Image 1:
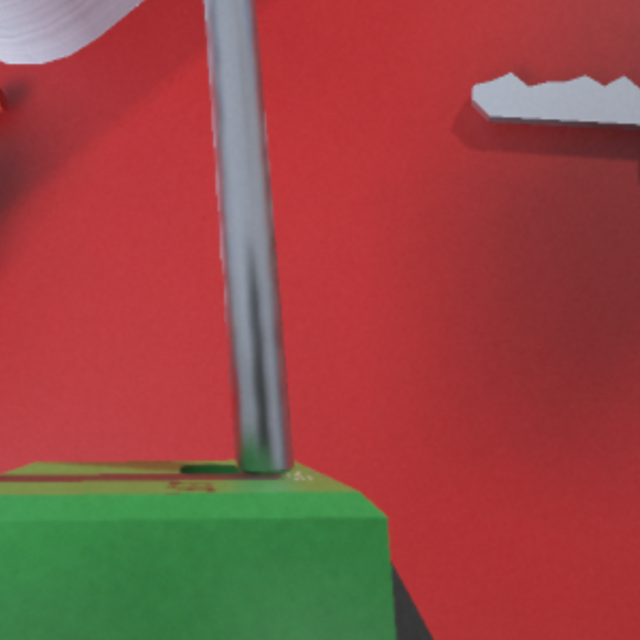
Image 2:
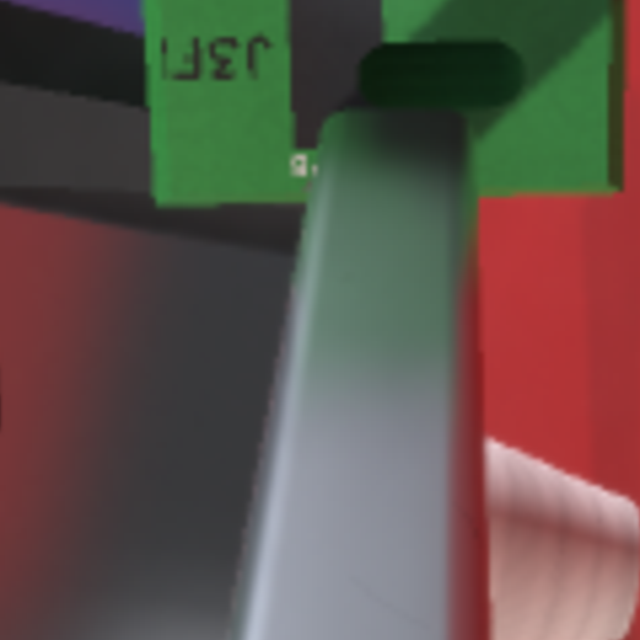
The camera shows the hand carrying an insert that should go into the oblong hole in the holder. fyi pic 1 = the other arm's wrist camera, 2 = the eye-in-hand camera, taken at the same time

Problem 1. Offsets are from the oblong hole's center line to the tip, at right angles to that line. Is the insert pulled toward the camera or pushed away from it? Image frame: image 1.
pulled
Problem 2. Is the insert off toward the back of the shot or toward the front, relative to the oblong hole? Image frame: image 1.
Toward the front
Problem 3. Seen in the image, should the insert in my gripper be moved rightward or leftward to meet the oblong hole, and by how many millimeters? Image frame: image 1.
Leftward, 4 mm
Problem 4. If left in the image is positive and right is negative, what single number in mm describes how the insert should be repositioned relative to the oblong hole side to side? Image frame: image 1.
+4 mm
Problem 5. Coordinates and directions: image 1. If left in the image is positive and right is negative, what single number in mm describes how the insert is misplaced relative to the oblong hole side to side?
-4 mm
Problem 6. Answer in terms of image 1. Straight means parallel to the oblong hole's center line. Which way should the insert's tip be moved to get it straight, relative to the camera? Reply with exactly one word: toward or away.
toward
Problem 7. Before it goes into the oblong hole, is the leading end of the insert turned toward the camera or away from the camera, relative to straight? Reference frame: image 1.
away
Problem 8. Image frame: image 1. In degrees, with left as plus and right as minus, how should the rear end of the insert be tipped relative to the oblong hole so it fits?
-2.7°
